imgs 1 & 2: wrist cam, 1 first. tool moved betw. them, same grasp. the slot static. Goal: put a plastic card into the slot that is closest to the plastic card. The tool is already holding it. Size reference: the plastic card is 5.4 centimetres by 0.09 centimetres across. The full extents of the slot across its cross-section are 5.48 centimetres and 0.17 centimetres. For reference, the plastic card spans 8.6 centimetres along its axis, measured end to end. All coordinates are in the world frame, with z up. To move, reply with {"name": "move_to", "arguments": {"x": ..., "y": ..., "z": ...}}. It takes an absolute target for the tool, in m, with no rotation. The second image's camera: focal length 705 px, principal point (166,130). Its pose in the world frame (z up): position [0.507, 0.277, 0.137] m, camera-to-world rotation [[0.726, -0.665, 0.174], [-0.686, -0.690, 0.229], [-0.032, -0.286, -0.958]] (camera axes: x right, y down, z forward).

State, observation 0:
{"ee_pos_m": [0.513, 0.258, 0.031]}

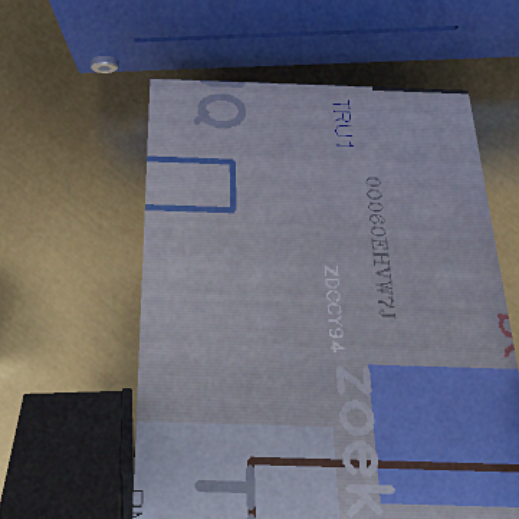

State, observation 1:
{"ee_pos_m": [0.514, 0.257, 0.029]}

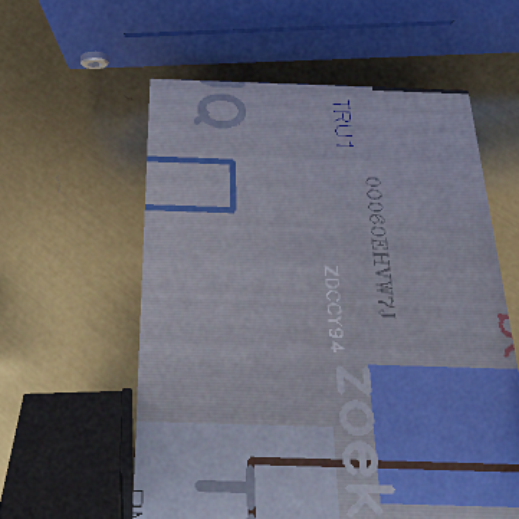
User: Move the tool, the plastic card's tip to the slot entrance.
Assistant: {"name": "move_to", "arguments": {"x": 0.517, "y": 0.266, "z": 0.033}}
